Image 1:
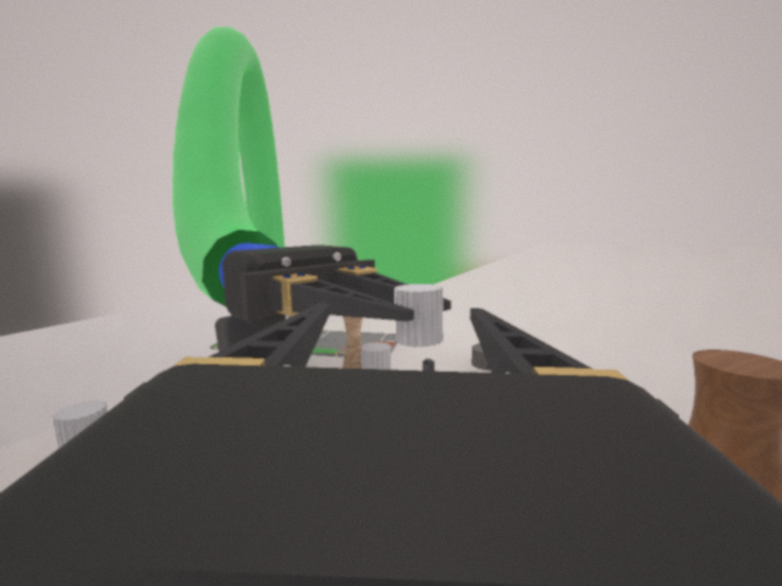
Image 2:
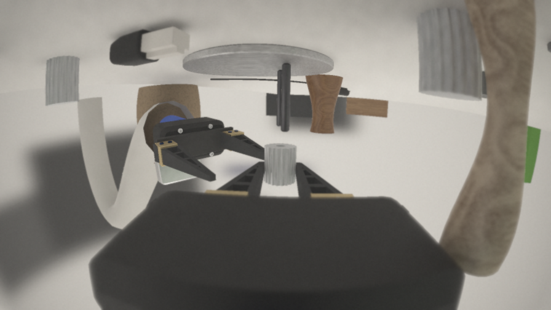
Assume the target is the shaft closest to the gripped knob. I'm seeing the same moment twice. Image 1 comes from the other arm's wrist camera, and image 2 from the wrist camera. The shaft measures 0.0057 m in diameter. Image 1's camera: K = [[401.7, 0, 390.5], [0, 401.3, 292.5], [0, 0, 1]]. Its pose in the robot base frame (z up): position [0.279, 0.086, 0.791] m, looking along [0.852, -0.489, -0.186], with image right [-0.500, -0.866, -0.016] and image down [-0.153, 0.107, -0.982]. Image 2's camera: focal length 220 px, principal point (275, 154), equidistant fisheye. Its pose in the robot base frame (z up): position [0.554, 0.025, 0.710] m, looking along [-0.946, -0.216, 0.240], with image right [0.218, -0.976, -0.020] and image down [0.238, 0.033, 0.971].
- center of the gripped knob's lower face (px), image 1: (419, 340)
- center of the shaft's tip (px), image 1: (428, 359)
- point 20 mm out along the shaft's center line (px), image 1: (428, 316)
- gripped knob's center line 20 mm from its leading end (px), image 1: (418, 295)
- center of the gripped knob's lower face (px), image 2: (280, 145)
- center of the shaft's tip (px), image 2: (284, 131)
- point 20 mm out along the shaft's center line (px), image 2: (284, 161)
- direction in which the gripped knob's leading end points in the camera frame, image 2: [0.02, -0.98, -0.21]
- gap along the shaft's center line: 8.9 mm
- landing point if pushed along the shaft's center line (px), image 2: (280, 132)
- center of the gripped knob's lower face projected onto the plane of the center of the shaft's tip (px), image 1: (419, 359)

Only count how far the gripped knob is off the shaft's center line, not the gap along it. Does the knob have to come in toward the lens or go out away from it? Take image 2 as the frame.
out

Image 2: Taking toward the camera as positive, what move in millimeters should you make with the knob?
-2.9 mm

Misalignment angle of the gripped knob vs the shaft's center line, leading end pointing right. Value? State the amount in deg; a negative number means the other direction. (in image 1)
1.1
